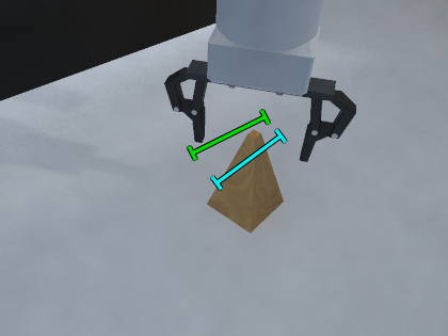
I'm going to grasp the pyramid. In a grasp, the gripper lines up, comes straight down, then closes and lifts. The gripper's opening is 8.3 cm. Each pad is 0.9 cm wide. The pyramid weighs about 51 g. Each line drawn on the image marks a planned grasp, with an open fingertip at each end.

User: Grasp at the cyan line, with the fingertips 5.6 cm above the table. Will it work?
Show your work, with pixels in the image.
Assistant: Open fingertips: (216, 183) and (280, 135)
Way in: clear.
The fingers overlap it by 2.6 cm from their tips.
Width at the pads: 2.1 cm
Once gripped, the pads press on it about 15° from head-on.
Weight: about 51 g
Center of mass: (247, 184), 0.1 cm horizontally from the middle of where it's gripped
The pads can hold that.
Answer: Yes
